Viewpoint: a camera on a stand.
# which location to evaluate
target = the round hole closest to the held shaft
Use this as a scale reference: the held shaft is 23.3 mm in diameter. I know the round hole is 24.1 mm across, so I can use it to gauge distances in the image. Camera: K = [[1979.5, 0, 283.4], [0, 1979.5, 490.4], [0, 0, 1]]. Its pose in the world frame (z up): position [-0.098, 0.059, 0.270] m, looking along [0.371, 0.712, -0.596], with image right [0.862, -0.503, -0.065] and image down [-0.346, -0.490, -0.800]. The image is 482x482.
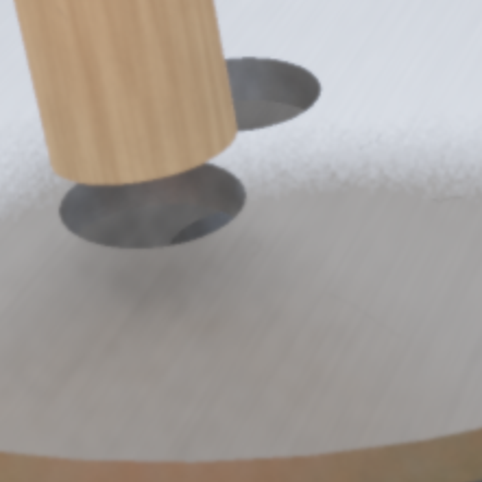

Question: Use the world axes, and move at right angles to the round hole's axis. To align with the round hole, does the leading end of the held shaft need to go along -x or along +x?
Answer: +x
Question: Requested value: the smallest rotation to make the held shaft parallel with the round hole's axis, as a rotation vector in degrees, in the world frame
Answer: [8, 1, 0]
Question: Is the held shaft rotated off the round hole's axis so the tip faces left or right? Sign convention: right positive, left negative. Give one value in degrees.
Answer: 4.4
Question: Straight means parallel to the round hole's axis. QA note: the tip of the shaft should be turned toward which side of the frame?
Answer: Left
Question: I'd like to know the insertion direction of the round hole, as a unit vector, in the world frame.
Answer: [0.00, 0.00, -1.00]
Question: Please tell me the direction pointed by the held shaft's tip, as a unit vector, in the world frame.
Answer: [0.02, -0.14, -0.99]
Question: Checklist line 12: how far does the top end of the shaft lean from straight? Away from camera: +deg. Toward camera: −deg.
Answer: 6.8°
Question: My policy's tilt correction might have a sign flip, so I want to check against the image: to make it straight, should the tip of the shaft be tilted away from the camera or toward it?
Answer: The tip should be tilted away from the camera.
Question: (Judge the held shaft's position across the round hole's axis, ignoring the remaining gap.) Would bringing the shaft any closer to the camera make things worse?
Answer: Yes
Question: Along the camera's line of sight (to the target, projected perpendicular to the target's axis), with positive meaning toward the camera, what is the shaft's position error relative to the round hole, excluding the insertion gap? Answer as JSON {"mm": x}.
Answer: {"mm": 6}
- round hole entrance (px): (152, 201)
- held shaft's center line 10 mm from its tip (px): (128, 68)
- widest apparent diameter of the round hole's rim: 188 px
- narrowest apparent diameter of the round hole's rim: 89 px
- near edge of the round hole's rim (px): (158, 247)
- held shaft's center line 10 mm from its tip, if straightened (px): (135, 71)
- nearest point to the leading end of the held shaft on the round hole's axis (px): (143, 124)
